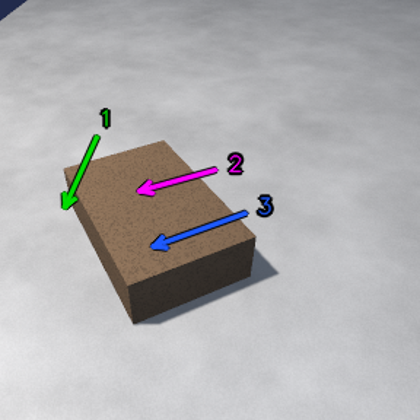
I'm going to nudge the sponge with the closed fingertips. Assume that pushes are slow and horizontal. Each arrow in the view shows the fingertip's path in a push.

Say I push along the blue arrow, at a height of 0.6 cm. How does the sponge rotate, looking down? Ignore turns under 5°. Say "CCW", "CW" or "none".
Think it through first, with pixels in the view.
The push goes from [245, 213] to [153, 246].
In the view, it goes mostly left.
The center of mass is at [150, 219]. Projected to the push's height, it's at [151, 228].
The push's line passes below the center of mass.
Pushing left, below the center of mass, turns it clockwise.
Answer: CW
